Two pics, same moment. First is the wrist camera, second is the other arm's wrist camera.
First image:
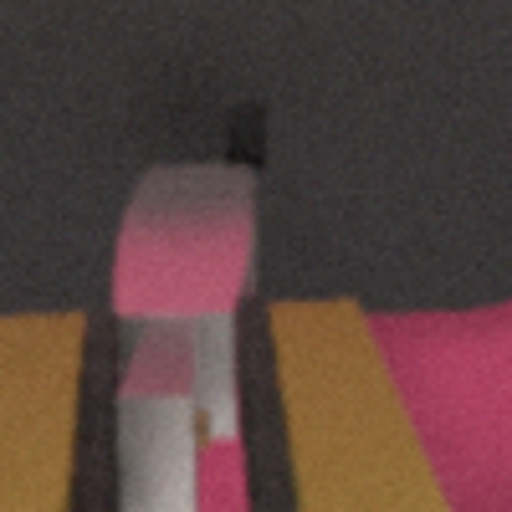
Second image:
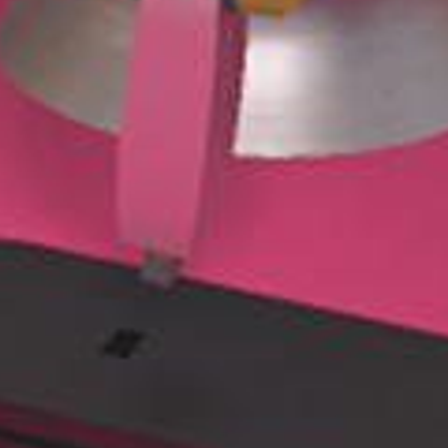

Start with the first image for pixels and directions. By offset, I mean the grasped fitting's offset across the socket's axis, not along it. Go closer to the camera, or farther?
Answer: Closer.
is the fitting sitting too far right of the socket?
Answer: no
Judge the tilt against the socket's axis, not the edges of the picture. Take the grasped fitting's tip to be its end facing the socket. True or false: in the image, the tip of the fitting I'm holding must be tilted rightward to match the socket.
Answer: False
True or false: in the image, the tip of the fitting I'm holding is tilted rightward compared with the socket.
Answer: True
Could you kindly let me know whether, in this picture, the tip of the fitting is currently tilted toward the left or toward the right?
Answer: The tip is tilted toward the right.
